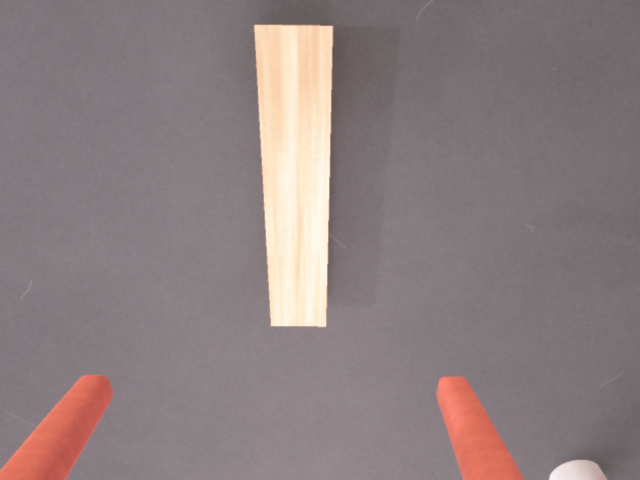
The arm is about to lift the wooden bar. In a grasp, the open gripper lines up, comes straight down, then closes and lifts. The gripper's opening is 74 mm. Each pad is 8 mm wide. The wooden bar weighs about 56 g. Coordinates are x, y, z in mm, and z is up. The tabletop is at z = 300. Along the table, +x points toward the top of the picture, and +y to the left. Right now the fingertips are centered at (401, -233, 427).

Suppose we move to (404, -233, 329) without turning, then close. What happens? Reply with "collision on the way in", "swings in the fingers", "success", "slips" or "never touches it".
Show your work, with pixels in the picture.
Open fingertips: (212, 206) and (380, 207)
Their height above the table: 29 mm
Way in: clear.
Between the pads: nothing. They close 7 mm short of it.
Answer: never touches it
